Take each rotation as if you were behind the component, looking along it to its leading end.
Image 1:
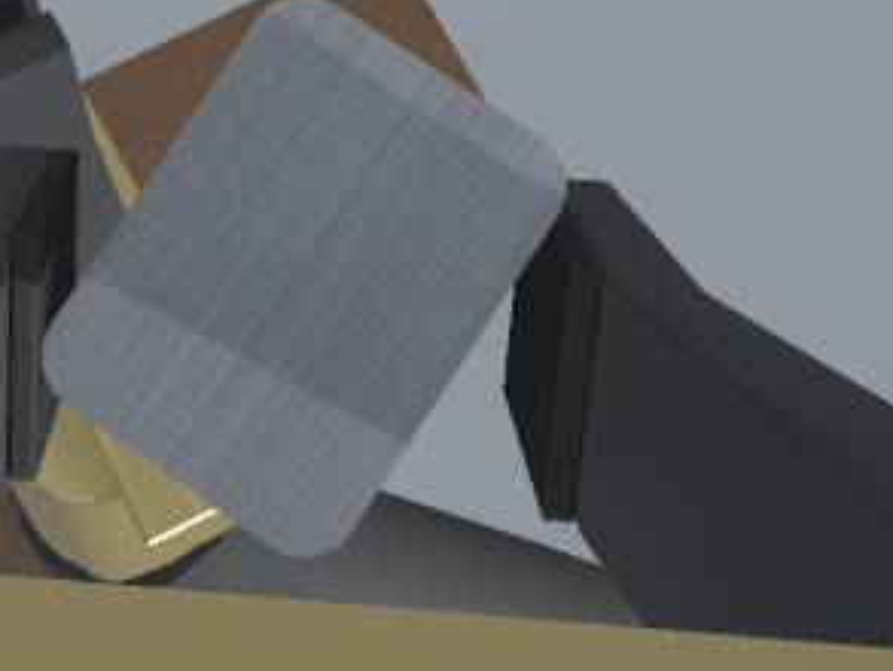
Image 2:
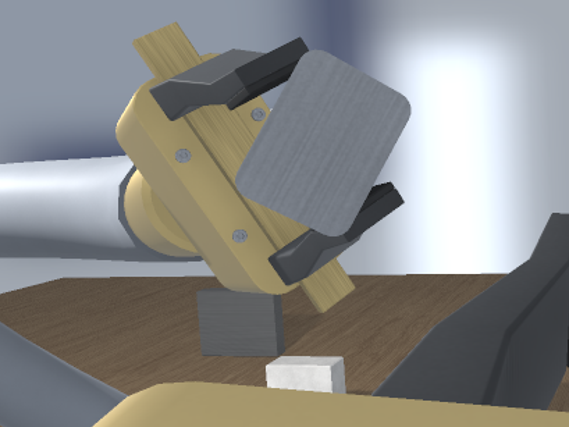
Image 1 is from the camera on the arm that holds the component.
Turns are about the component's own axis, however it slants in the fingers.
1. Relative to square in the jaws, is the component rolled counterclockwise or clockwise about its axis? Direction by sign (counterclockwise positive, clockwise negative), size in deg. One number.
-30
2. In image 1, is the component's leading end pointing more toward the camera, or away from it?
away
